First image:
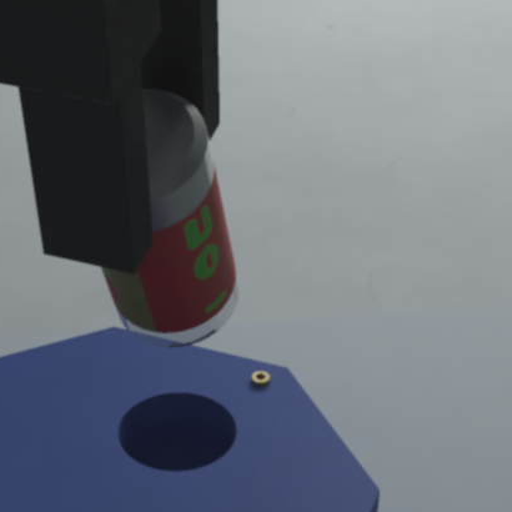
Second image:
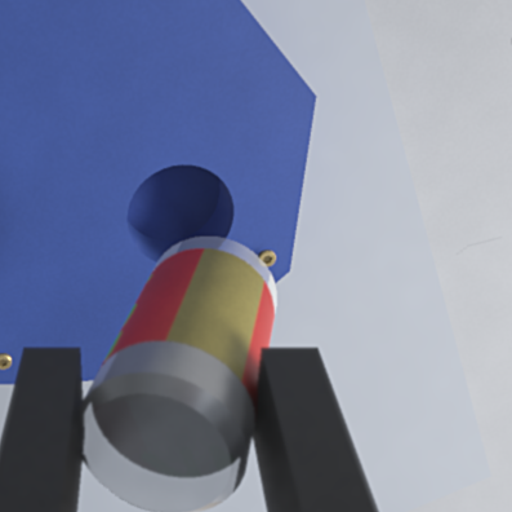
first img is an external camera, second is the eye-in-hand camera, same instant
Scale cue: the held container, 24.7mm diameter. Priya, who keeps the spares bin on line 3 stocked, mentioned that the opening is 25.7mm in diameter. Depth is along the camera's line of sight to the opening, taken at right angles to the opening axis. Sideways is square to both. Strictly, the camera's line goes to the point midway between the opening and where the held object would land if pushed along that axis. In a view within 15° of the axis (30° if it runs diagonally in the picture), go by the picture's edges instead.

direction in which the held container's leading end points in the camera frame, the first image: [0.17, 0.46, 0.87]
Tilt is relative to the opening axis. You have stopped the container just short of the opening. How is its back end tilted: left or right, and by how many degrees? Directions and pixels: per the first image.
Left, 7.9°
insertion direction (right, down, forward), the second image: [-0.13, -0.47, 0.87]
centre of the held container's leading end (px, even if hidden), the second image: [213, 290]
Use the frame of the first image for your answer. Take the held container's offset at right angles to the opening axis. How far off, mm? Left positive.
-1.2 mm
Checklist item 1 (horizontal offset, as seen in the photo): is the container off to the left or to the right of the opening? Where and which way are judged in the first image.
Right
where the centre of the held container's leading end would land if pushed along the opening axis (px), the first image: [182, 431]
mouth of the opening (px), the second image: [180, 217]
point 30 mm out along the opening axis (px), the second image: [207, 273]
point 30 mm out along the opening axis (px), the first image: [173, 319]
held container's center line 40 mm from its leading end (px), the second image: [170, 414]
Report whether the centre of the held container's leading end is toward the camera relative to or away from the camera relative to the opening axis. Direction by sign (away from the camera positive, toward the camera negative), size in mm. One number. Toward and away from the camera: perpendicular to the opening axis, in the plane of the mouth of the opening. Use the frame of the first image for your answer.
-0.2
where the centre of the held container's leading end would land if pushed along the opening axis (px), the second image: [181, 221]
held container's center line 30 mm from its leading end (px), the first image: [152, 208]
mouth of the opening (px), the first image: [177, 430]
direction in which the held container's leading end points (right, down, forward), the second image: [0.25, -0.46, 0.85]
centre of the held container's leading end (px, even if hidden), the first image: [178, 299]
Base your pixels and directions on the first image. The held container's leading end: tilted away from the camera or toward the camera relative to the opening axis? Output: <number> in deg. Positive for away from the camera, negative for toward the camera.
20.3
